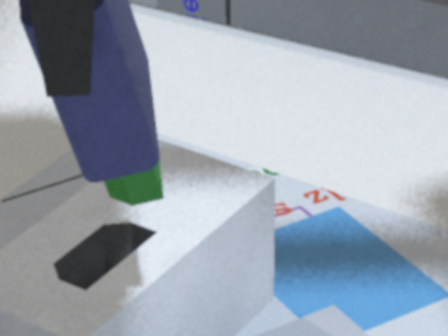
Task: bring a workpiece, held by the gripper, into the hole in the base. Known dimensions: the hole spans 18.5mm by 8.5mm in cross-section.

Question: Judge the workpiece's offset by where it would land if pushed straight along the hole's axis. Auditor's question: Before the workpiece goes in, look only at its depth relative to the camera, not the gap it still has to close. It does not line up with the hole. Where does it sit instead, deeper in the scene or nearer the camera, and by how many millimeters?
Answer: Nearer the camera, 4.1 mm
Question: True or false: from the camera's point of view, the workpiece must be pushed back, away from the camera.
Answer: True
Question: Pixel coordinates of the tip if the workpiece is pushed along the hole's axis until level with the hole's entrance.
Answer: x=137, y=265
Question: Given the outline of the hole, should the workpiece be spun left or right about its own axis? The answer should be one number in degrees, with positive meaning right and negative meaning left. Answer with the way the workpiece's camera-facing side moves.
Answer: -38
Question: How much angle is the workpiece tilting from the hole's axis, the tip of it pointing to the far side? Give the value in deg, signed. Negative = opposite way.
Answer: 15
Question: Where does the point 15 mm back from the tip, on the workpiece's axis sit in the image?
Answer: x=107, y=90
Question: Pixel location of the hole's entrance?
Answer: x=100, y=252
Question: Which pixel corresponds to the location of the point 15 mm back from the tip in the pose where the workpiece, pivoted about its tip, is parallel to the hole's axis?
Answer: x=129, y=71
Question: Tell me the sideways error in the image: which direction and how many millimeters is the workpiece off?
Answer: Right, 5.5 mm
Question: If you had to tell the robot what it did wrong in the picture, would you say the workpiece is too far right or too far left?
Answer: I'd say it's too far right.
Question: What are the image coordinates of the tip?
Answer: x=133, y=161
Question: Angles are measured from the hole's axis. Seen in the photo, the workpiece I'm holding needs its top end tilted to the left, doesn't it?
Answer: No
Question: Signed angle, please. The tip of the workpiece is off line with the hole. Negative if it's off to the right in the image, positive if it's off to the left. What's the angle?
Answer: -13°
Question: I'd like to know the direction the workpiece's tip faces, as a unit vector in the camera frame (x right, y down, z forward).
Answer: [0.21, 0.68, 0.70]
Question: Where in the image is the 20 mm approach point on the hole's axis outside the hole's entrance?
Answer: x=94, y=140
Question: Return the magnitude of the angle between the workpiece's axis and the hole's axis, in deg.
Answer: 20
